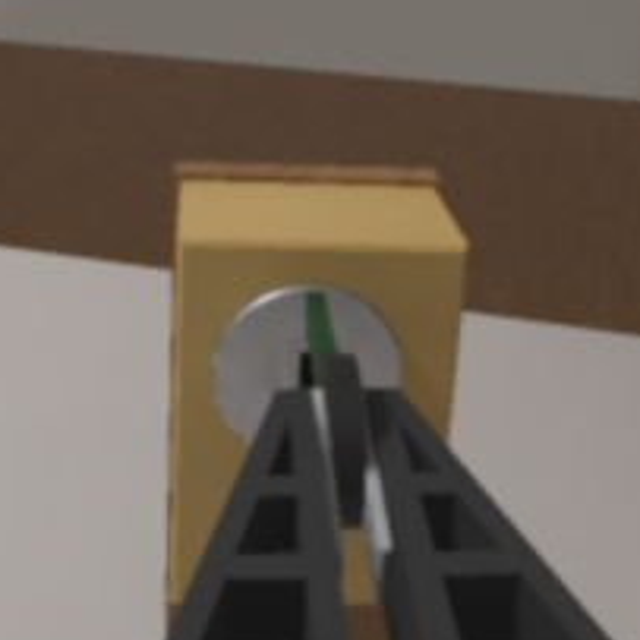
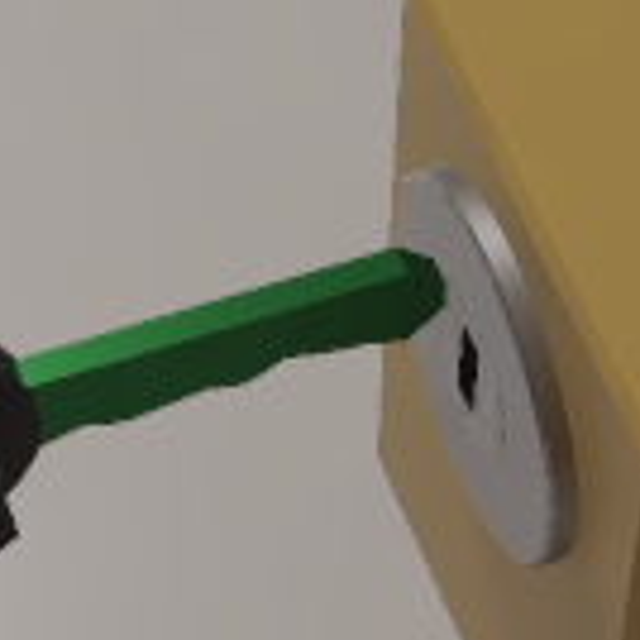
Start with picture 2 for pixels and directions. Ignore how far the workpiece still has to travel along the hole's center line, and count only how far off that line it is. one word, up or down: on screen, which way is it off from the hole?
up
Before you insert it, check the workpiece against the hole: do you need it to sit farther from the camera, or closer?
Farther
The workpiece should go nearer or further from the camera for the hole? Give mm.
Further, 10.9 mm.
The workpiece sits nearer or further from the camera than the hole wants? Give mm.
Nearer, 10.9 mm.
